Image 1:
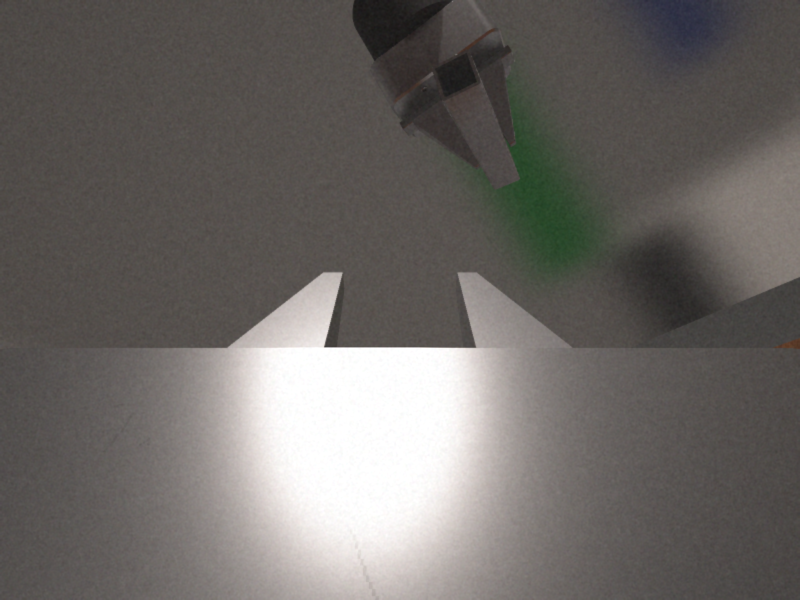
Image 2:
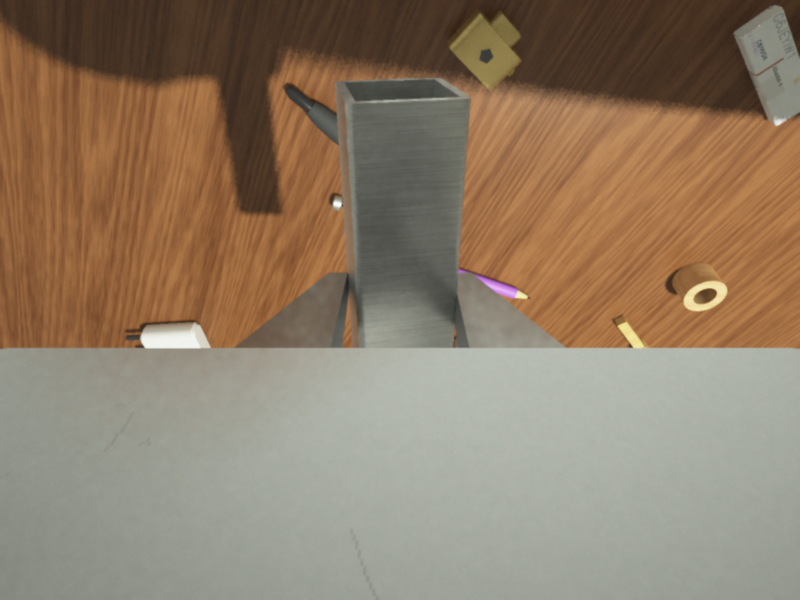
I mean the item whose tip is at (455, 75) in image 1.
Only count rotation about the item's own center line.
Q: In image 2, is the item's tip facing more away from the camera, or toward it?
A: Away
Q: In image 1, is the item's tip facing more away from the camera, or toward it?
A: Toward
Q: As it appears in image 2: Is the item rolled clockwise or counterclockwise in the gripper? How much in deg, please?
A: 11 degrees counterclockwise
